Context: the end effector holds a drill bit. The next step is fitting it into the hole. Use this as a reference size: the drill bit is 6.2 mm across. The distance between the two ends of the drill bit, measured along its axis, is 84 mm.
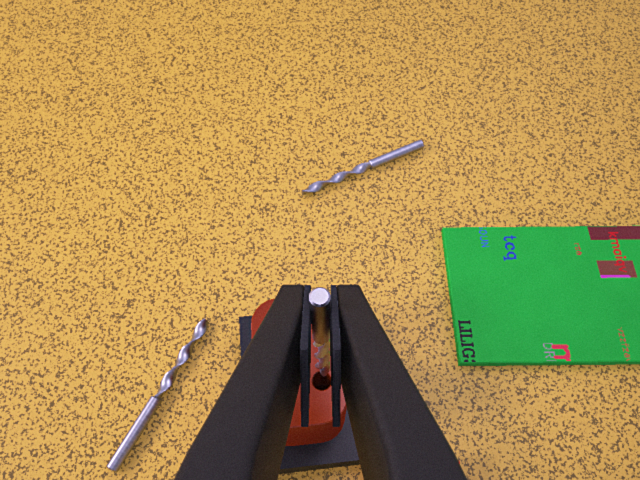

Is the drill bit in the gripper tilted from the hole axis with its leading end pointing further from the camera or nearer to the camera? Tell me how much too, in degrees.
3° further
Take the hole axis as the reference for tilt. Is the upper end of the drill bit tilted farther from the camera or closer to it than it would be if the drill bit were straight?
closer
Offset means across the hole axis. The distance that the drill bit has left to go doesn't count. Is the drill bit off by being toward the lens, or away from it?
Away from the lens, 3.5 mm.
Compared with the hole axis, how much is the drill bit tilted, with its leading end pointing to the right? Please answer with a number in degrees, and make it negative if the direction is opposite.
1
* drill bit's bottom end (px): (322, 369)
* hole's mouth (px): (321, 380)
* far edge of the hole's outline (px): (321, 371)
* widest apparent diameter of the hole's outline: 19 px
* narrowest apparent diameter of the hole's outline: 19 px
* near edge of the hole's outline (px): (321, 390)
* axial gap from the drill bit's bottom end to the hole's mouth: 4.1 mm
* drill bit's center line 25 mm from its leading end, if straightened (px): (322, 349)
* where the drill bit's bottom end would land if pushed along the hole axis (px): (322, 372)
